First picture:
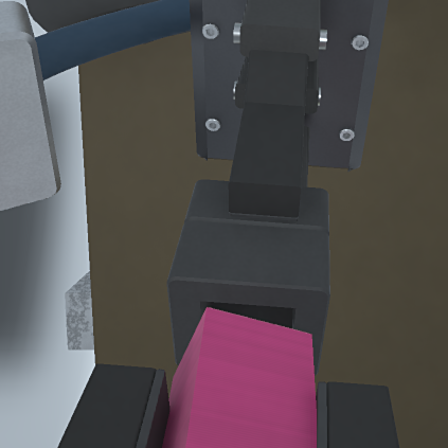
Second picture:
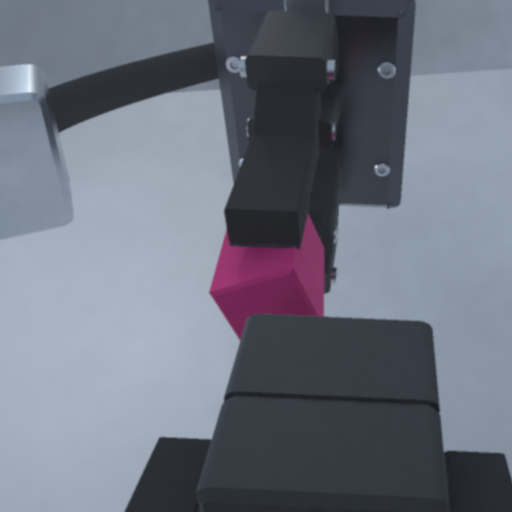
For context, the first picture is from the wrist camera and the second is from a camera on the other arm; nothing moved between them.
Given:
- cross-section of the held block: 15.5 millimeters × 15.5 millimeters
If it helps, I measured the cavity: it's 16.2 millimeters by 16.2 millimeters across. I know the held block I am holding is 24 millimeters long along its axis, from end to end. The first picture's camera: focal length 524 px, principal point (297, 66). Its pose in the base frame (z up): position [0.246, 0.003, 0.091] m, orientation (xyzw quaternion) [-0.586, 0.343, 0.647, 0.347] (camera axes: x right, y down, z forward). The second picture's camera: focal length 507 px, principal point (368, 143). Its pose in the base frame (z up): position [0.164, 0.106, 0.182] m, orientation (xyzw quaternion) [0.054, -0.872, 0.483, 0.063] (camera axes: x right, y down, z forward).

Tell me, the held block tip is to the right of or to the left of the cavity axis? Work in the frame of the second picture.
Left
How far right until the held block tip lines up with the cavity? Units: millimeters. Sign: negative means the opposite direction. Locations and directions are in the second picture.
13.5
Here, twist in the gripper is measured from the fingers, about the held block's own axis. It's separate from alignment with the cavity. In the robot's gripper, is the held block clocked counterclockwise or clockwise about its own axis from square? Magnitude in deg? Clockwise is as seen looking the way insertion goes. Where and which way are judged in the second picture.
Clockwise, 19°
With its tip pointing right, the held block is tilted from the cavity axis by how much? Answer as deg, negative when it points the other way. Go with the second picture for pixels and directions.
5
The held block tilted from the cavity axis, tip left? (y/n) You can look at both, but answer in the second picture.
No
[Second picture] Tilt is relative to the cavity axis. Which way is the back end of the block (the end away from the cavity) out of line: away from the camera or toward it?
Away from the camera
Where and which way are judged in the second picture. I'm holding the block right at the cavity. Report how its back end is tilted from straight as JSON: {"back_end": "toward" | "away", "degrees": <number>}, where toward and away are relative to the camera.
{"back_end": "away", "degrees": 4}
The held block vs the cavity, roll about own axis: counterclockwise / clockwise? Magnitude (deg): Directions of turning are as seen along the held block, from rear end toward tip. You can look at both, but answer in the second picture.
Clockwise, 19°
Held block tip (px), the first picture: (241, 352)
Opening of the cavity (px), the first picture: (247, 332)
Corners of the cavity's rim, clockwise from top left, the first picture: (200, 301), (295, 308), (290, 361), (202, 354)
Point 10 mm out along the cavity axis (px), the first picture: (239, 392)
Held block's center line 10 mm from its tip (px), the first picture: (236, 424)
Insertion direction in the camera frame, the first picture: [0.04, -0.52, 0.85]
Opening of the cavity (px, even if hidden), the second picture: (339, 373)
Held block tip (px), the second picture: (268, 313)
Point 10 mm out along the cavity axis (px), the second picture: (344, 321)
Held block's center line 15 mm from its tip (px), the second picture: (275, 257)
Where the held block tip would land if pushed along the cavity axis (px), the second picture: (253, 370)
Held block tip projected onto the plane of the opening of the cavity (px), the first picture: (250, 284)
